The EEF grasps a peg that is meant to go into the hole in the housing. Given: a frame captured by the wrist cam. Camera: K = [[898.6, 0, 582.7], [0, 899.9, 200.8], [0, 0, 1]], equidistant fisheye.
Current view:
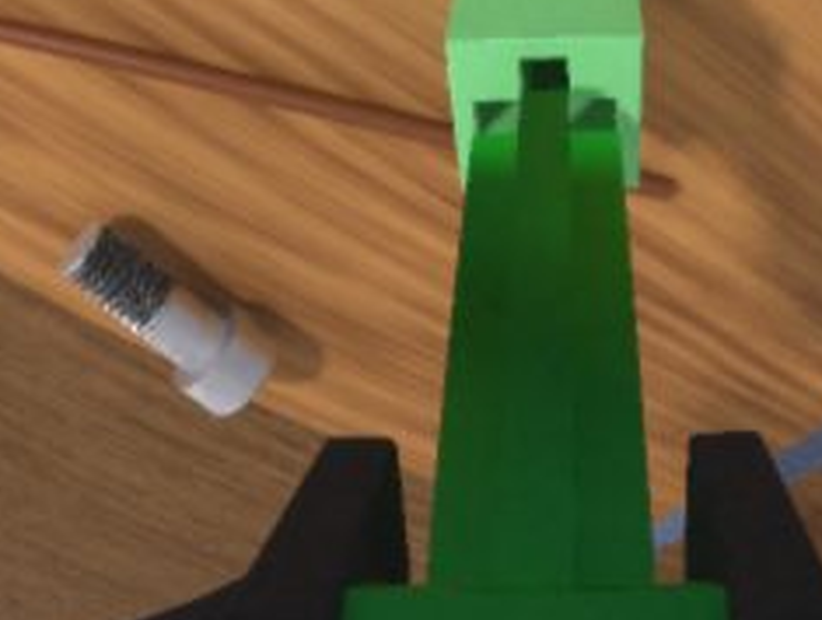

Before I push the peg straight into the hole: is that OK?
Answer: Yes. It's lined up and straight, so slide it straight in.
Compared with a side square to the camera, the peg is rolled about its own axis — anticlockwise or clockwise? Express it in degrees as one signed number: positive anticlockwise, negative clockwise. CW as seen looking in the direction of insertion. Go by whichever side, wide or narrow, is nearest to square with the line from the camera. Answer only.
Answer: 3
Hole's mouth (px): [547, 119]
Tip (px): [546, 150]
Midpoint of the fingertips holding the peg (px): [544, 512]
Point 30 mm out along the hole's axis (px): [544, 268]
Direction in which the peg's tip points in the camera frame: [-0.02, -0.66, 0.75]
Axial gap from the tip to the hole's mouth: 7.3 mm
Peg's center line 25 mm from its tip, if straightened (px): [544, 281]
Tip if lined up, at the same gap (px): [546, 150]
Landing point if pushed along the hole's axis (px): [547, 119]
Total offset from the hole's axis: 0.0 mm
